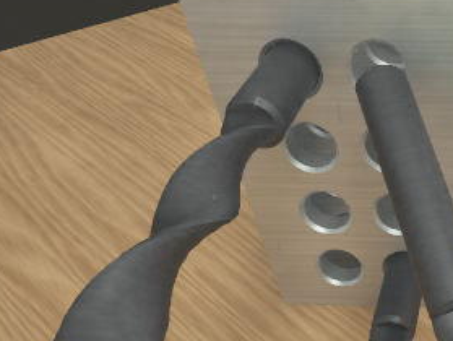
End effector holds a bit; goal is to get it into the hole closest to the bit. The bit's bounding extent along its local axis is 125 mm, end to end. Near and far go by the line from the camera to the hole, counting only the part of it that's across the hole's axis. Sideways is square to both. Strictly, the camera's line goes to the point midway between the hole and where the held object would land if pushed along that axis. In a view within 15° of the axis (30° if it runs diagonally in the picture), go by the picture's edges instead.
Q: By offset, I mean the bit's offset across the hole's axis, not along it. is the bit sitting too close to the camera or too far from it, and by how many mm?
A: too close to the camera, 1.0 mm

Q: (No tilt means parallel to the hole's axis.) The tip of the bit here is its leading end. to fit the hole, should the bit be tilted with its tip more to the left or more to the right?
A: right

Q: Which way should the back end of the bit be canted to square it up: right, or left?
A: It should be canted left.

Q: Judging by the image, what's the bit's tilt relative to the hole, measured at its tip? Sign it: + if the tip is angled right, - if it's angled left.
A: -31.2°

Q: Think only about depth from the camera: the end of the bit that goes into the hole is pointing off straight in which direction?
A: Toward the camera

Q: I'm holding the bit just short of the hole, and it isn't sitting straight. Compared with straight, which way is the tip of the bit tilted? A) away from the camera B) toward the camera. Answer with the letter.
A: B

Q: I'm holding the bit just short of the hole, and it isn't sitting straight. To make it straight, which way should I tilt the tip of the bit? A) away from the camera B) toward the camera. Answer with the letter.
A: A

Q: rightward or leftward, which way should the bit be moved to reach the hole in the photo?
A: leftward
